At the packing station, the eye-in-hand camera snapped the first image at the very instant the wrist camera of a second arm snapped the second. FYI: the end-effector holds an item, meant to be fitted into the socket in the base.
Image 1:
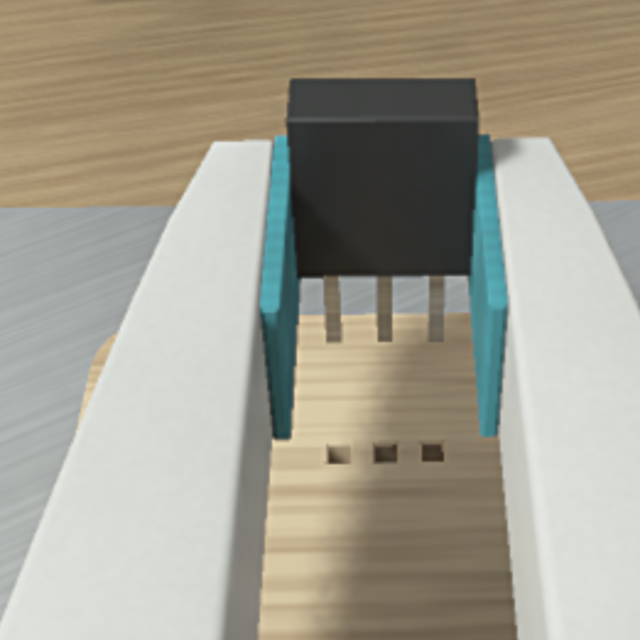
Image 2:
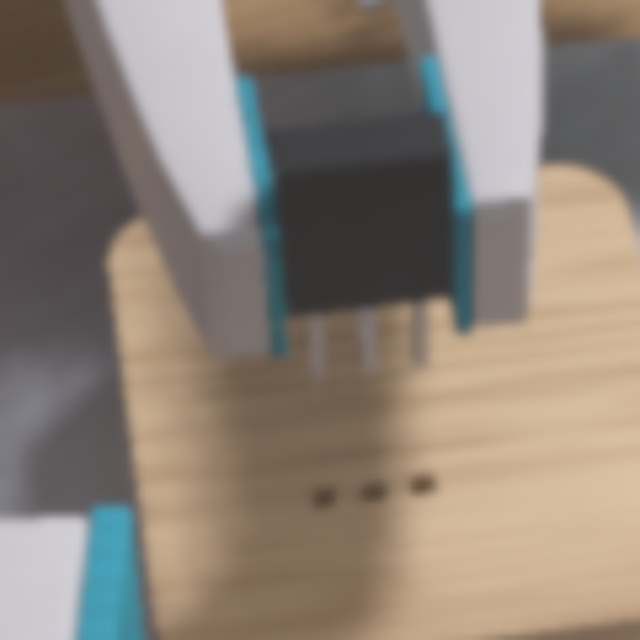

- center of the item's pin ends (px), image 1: (384, 336)
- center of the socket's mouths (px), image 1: (386, 452)
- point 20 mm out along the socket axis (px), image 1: (384, 327)
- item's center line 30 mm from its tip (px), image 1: (382, 97)
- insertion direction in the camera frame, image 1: [-0.02, 0.77, 0.64]
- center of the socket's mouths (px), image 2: (373, 490)
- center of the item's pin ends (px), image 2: (369, 368)
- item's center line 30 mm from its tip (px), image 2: (360, 141)
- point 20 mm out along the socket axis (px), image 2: (368, 357)
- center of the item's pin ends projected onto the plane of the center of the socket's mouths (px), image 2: (373, 490)
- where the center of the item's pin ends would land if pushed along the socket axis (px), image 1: (386, 451)
